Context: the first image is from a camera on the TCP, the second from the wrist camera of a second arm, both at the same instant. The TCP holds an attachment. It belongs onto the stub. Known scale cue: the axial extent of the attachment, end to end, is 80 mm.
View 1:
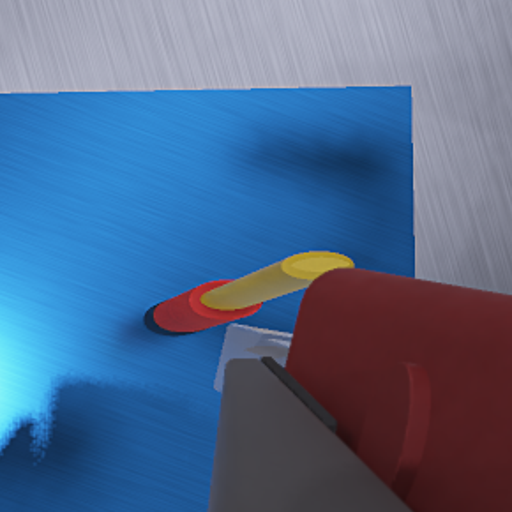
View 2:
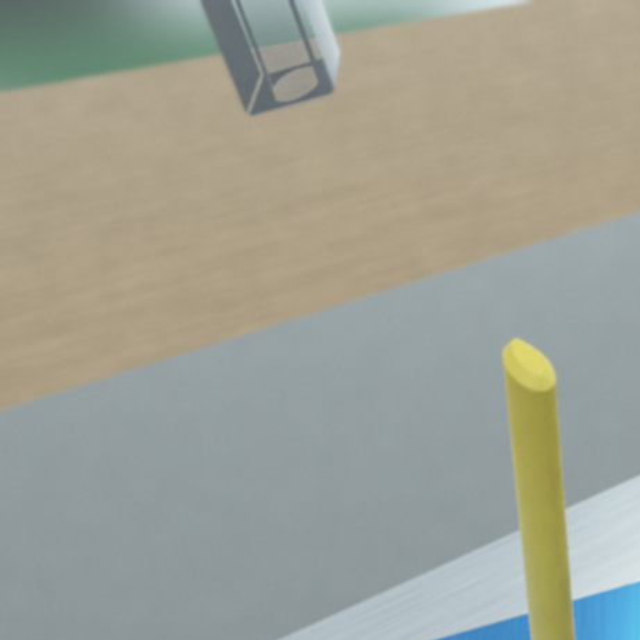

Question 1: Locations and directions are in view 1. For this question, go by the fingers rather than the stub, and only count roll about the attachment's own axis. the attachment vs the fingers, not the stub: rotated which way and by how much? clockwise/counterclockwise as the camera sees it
clockwise, 11°
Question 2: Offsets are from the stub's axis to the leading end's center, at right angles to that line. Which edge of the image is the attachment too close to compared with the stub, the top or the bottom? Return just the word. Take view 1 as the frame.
bottom
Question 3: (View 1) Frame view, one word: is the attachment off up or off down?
down
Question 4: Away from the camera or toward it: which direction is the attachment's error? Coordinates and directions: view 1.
Toward the camera.
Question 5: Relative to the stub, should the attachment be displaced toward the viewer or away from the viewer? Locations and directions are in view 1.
Away from the viewer
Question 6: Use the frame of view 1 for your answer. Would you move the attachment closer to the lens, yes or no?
No
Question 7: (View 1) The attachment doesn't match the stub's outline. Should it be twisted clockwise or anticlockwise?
anticlockwise
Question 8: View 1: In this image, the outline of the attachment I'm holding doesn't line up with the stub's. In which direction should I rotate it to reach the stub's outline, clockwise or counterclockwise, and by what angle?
Counterclockwise, 11°.
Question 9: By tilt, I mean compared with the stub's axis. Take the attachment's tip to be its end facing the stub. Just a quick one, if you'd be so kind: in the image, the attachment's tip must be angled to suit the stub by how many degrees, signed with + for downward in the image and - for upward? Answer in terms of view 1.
+11°
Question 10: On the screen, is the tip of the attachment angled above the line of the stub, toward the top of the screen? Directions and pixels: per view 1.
Yes
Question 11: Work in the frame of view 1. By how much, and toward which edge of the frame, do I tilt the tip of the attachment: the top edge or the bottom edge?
11° toward the bottom edge
